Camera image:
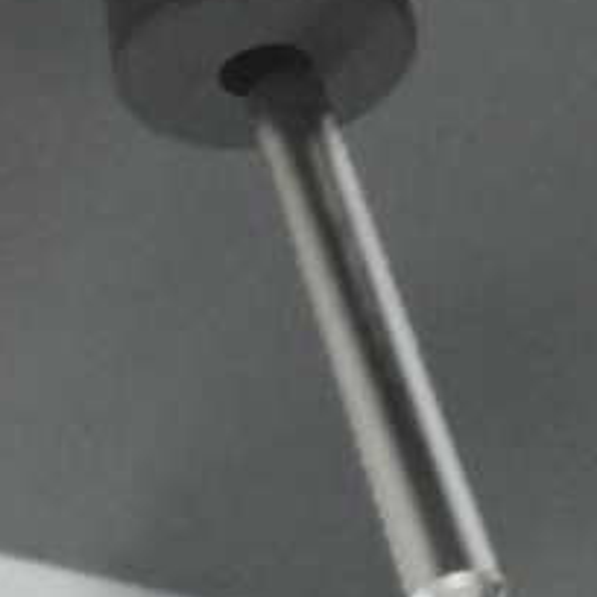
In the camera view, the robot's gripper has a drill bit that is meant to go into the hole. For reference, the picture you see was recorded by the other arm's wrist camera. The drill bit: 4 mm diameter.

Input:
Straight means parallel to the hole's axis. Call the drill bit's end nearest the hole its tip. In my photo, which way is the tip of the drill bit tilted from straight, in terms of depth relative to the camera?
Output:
Away from the camera

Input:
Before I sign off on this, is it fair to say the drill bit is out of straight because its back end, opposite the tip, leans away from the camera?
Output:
No

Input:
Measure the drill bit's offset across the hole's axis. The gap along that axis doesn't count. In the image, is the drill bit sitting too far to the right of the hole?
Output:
Yes

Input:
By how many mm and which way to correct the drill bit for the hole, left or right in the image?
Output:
1 mm left

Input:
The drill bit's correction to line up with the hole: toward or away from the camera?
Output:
Toward

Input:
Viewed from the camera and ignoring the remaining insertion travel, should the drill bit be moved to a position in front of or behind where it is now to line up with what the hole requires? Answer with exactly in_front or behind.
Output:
in_front

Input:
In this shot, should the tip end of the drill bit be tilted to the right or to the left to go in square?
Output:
It should be tilted to the right.

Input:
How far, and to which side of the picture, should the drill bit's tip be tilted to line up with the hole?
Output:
6° to the right

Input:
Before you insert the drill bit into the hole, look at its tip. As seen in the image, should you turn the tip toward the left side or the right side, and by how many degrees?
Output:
The right side, 6 degrees
